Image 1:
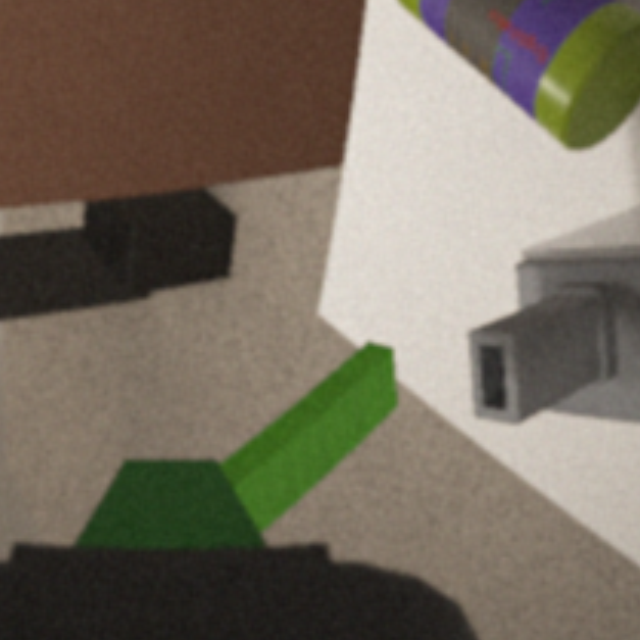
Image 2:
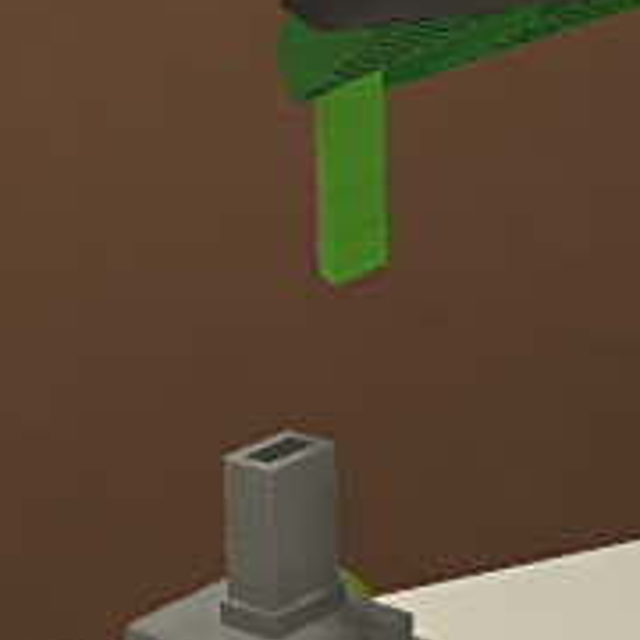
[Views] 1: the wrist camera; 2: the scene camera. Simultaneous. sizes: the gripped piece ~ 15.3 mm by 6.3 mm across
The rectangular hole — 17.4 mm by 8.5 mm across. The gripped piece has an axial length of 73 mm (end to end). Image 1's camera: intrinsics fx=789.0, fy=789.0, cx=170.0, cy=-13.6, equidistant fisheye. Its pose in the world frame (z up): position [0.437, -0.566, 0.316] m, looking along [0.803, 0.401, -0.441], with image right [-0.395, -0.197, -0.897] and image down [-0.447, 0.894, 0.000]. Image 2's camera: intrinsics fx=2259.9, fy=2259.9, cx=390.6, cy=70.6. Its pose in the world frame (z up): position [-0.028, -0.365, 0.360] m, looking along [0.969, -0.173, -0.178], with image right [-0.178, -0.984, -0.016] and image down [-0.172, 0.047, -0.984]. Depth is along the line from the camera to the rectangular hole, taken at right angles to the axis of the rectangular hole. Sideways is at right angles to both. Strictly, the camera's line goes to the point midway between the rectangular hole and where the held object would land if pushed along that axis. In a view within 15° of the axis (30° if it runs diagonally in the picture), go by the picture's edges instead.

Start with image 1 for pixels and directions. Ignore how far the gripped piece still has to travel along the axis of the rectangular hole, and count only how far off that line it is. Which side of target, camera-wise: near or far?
Near.
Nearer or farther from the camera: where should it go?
farther
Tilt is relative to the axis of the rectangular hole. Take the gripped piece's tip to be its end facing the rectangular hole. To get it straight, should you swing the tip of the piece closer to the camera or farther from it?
closer
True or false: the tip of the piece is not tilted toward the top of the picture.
False
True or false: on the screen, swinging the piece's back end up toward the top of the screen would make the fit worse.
False
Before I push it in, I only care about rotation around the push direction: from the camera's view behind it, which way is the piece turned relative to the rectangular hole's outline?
Clockwise
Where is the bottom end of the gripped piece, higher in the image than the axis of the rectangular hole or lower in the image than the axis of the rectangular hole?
Higher
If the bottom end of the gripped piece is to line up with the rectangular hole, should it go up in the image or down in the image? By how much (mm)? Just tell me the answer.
11 mm down
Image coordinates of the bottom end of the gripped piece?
(384, 372)
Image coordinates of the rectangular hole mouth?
(492, 377)
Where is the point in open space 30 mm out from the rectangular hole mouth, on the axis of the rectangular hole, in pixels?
(404, 416)
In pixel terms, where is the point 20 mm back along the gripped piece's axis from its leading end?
(325, 427)
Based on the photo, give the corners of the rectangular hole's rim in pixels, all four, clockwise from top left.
(478, 344), (503, 346), (507, 411), (482, 407)
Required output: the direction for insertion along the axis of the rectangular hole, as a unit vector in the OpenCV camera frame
[0.90, 0.00, 0.44]
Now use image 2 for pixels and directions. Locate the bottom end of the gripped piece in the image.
(352, 269)
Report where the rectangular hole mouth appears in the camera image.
(279, 450)
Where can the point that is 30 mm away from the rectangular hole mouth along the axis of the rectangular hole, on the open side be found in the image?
(276, 331)
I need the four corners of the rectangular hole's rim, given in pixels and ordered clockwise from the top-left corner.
(242, 456), (289, 437), (315, 443), (269, 463)
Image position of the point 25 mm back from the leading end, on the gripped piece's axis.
(350, 183)
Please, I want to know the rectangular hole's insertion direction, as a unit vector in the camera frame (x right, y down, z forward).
[0.02, 0.98, 0.18]
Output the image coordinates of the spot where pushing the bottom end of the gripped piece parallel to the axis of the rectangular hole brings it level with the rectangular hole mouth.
(356, 440)
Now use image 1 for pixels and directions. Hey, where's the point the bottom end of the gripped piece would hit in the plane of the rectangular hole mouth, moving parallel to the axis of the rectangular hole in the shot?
(521, 318)
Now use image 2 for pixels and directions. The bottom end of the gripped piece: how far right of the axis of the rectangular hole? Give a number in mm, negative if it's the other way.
19
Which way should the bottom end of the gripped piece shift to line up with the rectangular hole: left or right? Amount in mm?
19 mm left
